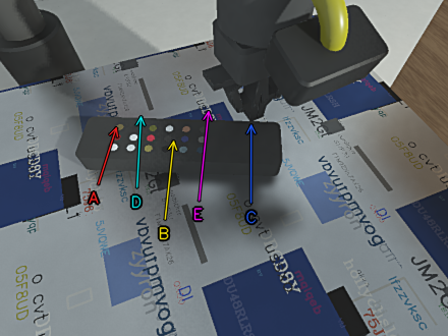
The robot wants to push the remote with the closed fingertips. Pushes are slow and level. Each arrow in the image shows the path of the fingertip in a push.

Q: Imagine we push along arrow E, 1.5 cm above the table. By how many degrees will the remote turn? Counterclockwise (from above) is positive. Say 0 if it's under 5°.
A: 41
